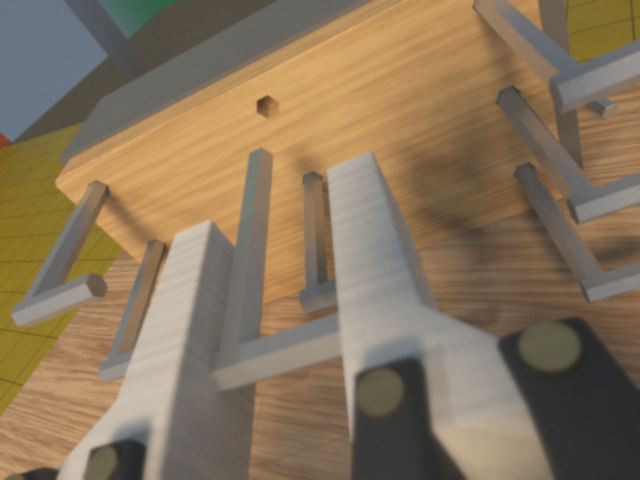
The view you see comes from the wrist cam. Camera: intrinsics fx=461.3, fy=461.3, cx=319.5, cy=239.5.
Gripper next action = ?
It's lined up and straight, so slide it straight in.
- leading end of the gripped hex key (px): (261,158)
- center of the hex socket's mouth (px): (267,107)
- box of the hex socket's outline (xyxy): [256, 95, 278, 118]
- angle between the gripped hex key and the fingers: 0.1°
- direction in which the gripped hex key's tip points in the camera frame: [-0.03, -0.68, 0.74]
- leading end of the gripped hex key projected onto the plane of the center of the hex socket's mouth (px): (266,107)
